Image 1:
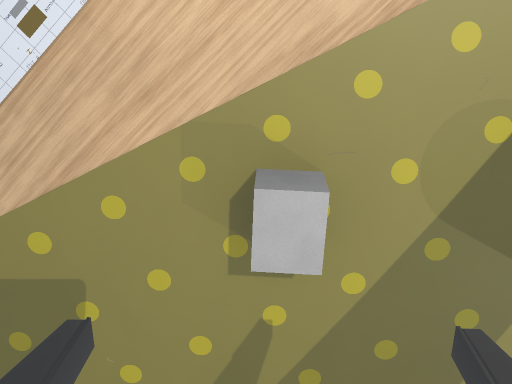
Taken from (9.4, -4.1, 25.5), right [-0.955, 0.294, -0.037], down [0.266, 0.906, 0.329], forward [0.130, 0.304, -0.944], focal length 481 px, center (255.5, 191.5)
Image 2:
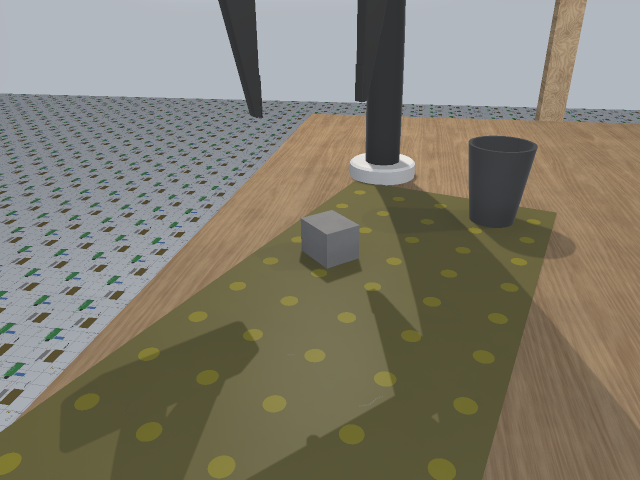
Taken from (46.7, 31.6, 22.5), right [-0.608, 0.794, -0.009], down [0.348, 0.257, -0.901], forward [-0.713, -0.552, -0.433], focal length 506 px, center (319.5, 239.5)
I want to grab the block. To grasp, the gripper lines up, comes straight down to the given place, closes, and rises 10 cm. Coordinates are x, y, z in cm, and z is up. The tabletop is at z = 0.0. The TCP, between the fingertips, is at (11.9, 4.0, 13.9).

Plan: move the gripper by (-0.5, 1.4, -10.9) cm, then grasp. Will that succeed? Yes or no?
Yes

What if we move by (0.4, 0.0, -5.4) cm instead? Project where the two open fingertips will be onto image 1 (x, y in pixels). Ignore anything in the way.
(133, 252) and (395, 257)

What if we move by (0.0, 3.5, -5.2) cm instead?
(171, 324) and (422, 330)
